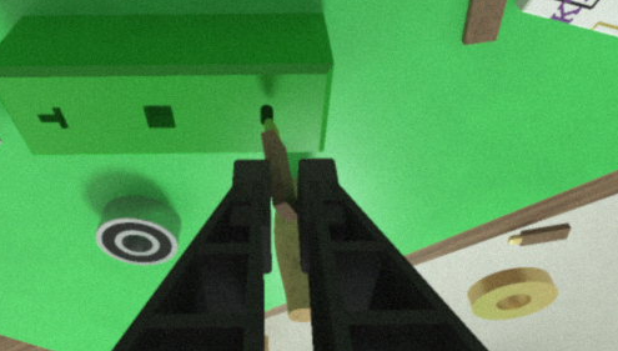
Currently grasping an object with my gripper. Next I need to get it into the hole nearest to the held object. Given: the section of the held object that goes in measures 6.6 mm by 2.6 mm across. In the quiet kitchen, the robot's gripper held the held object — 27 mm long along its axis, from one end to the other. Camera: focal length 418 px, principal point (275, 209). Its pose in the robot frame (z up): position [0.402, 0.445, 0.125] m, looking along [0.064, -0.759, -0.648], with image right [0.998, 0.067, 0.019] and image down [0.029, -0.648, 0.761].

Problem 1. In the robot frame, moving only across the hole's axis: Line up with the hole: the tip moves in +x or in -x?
-x
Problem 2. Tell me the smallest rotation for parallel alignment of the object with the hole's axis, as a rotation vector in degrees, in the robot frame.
[-11, -8, 0]
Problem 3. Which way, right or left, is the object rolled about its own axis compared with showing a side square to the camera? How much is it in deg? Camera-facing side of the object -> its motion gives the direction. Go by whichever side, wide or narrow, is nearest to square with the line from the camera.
Left, 16 degrees
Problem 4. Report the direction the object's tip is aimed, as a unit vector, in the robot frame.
[-0.14, 0.19, -0.97]
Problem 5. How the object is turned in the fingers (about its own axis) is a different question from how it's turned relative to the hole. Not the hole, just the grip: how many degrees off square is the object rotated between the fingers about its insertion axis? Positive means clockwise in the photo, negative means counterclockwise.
-22°
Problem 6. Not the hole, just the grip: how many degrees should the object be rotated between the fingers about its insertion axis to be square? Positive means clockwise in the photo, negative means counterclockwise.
22°
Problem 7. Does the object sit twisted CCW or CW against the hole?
It sits twisted 23° CCW.
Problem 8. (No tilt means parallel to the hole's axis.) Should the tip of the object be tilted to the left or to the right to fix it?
The tip should be tilted to the right.
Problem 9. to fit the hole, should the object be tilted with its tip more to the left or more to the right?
right
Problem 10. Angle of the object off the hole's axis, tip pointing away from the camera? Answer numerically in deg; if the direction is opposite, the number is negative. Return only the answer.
-12
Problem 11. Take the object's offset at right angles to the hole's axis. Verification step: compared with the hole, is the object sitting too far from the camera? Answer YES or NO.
NO
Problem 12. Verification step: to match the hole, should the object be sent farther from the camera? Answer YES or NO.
YES
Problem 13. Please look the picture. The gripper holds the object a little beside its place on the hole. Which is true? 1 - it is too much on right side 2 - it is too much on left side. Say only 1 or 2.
1
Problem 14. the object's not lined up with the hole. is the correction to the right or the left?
to the left
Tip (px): (270, 124)
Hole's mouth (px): (266, 115)
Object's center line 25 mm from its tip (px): (285, 204)
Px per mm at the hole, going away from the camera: 2.9
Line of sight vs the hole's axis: 37 degrees
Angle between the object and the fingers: 17 degrees
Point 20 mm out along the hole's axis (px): (267, 165)
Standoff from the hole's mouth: 6 mm
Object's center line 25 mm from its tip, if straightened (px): (271, 193)
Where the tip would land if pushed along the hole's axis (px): (270, 111)
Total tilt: 14 degrees
